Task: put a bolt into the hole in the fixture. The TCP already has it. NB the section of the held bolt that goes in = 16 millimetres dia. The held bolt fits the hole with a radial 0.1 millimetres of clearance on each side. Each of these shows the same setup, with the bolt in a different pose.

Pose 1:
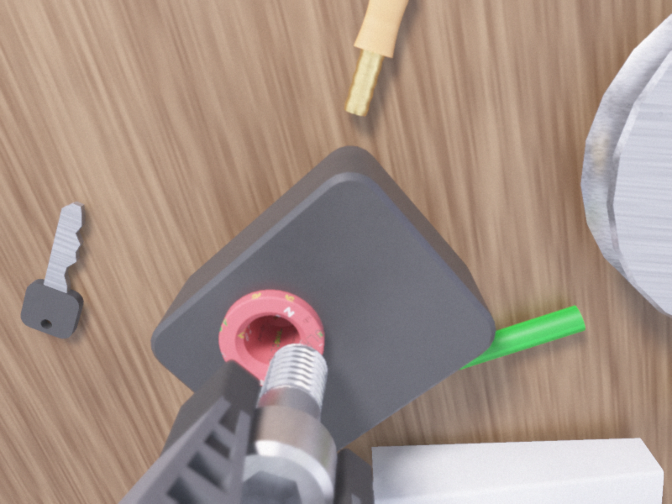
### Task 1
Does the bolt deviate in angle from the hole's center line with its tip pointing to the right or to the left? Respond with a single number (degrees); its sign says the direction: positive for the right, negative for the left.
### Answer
2
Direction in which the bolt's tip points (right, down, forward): [0.06, -0.37, 0.93]

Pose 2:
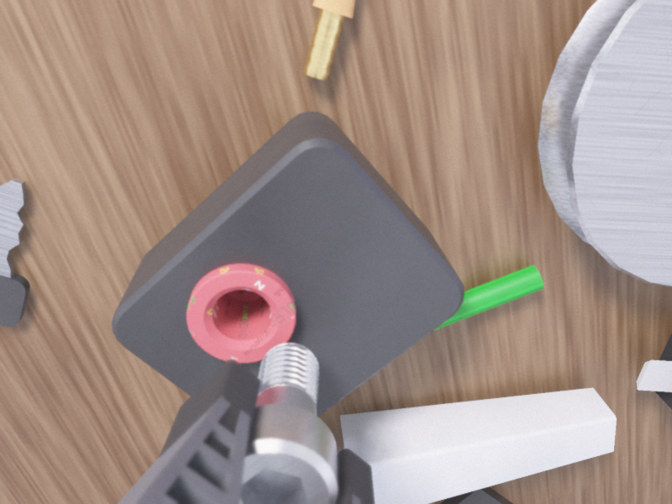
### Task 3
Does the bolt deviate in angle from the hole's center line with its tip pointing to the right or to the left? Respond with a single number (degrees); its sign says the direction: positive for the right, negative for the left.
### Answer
5
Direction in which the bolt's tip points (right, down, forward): [0.00, -0.36, 0.93]

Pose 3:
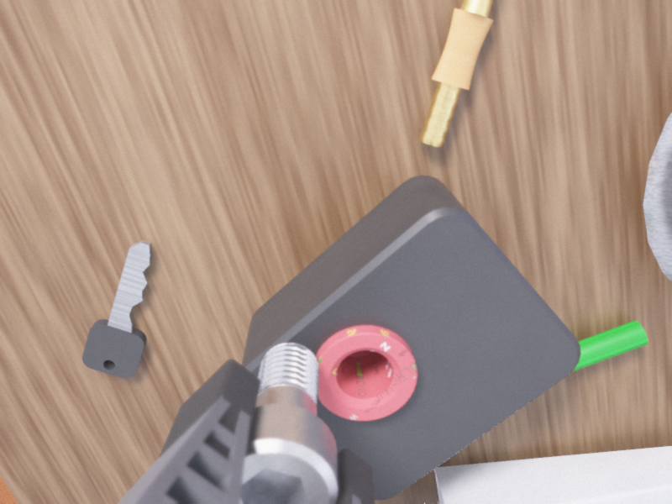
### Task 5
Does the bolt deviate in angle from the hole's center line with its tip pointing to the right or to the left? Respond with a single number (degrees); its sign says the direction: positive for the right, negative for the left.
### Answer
2
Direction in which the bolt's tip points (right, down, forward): [0.00, -0.36, 0.93]

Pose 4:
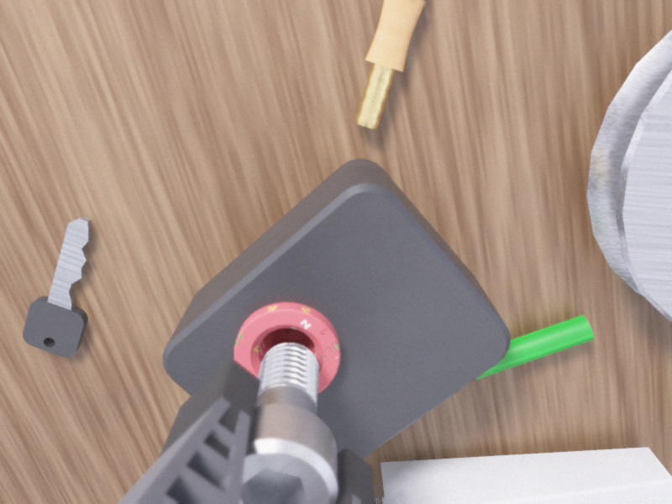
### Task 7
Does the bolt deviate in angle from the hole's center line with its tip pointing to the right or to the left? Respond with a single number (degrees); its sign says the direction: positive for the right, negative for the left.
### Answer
0
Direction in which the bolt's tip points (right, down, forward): [0.00, -0.36, 0.93]

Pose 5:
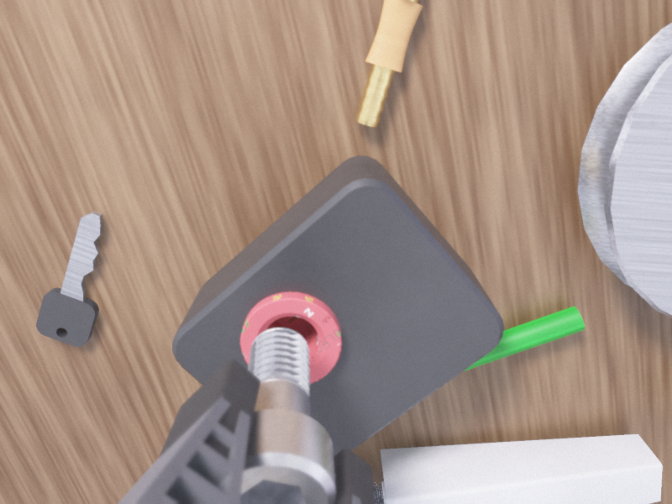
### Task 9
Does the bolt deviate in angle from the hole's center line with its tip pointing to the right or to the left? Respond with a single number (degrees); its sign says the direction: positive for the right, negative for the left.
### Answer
-4
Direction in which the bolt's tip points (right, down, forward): [-0.05, -0.50, 0.87]

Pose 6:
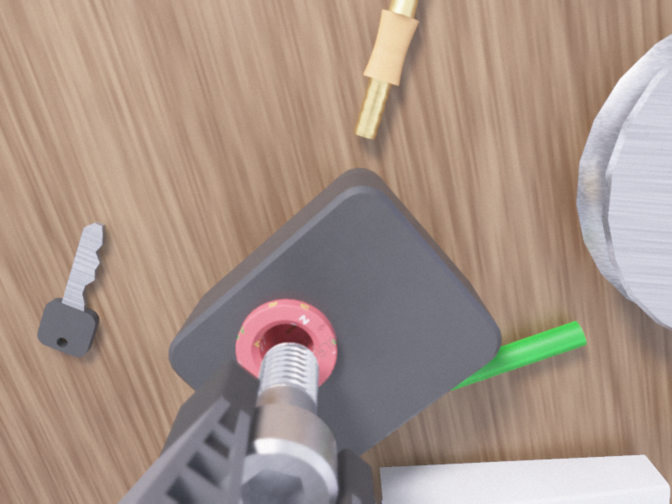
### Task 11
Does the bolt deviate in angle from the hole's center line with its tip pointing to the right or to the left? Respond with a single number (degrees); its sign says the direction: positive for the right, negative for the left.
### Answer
-2
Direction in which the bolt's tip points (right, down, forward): [0.00, -0.36, 0.93]
